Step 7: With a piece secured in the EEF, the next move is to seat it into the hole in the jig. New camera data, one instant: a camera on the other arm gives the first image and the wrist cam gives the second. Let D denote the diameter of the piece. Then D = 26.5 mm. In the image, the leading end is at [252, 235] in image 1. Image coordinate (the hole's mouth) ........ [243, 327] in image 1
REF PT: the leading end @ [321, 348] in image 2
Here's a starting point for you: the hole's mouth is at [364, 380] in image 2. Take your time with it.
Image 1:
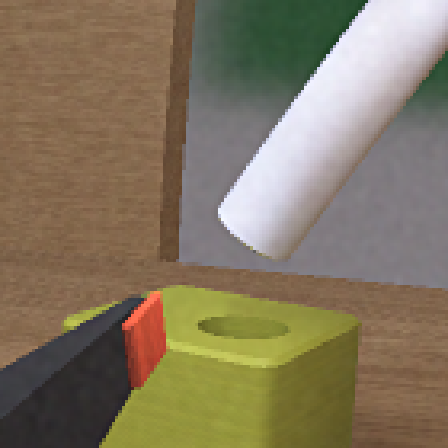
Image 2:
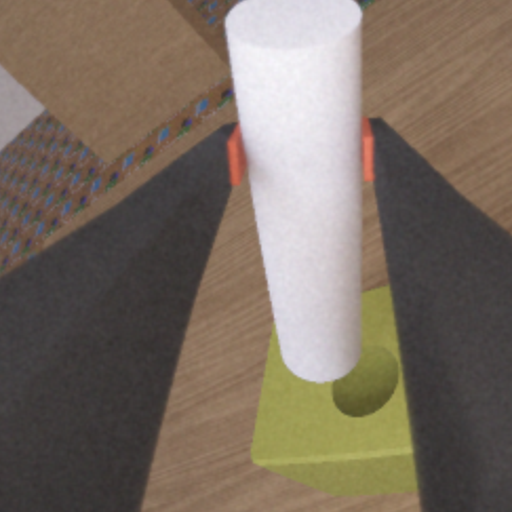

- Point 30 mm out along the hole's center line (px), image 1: [249, 231]
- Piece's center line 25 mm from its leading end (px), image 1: [299, 170]
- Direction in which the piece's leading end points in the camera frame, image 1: [-0.60, 0.76, 0.25]
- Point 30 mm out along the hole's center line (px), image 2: [316, 347]
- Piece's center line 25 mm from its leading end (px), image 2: [317, 306]
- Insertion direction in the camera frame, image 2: [0.55, 0.64, 0.53]
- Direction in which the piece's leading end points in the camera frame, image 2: [0.02, 0.79, 0.62]
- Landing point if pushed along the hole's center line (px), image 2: [367, 380]
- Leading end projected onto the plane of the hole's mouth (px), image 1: [246, 327]

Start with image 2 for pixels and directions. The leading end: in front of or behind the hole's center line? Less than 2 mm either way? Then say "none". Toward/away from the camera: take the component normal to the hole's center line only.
none

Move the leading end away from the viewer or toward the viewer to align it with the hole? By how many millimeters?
Away, 1.1 mm

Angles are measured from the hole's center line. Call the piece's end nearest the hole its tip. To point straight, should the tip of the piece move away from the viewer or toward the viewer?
toward

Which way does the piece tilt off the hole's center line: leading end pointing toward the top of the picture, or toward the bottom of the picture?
Down

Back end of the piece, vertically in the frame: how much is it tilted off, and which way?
23°, up

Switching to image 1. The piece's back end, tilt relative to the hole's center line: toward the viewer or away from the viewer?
Toward

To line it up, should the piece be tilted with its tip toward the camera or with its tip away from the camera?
Tilt it 12° with its tip toward the camera.
